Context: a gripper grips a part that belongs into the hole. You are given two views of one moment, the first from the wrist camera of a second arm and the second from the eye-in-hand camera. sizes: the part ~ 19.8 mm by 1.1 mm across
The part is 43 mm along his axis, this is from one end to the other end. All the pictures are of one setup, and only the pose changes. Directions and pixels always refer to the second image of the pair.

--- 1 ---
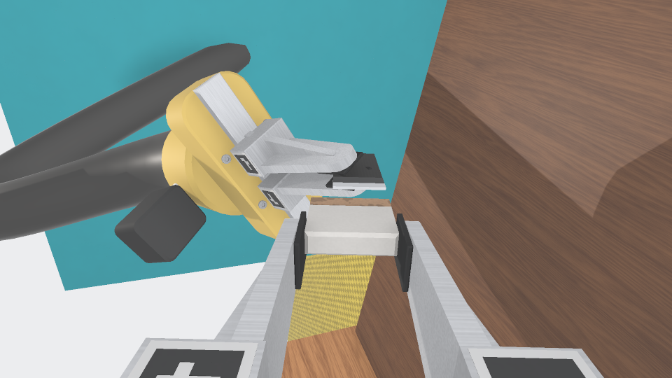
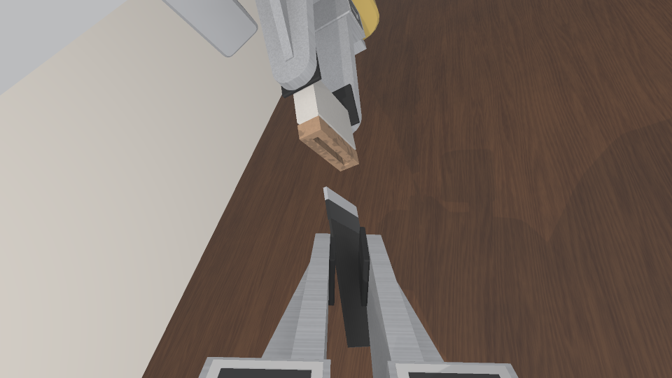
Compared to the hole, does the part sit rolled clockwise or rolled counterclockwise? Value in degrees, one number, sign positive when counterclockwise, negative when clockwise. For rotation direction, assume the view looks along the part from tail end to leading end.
0
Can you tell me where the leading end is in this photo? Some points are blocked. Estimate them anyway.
(340, 197)

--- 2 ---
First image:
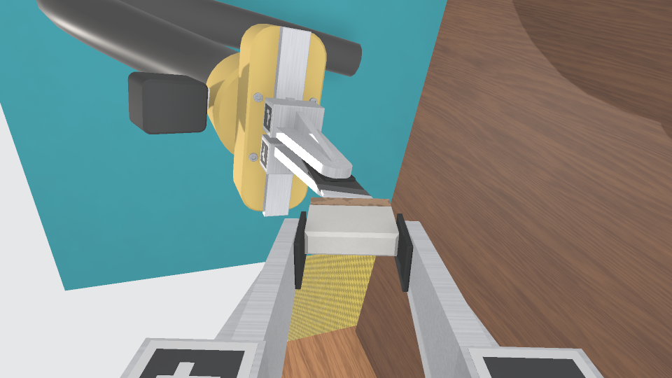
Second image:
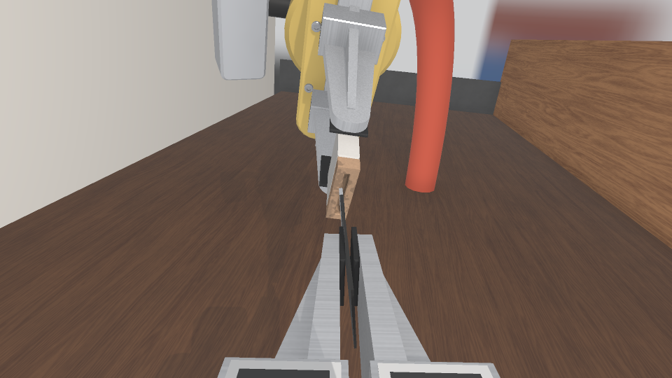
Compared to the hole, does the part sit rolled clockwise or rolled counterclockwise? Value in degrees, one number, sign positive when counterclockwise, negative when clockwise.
13
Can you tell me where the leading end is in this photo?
(342, 213)

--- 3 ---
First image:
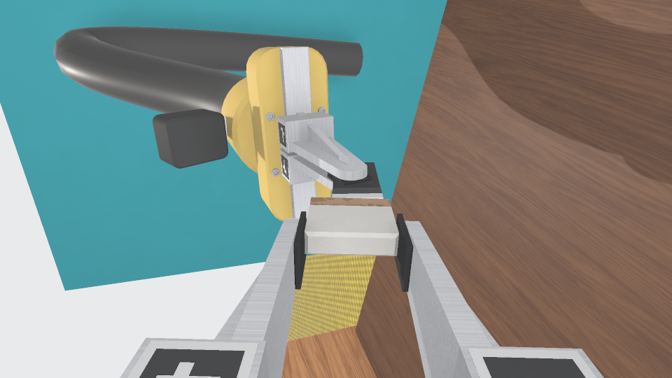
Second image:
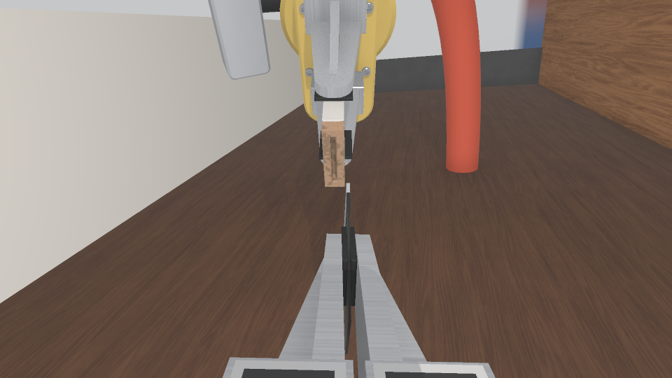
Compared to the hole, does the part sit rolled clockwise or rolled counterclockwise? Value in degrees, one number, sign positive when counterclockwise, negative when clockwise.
-2
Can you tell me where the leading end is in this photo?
(346, 204)
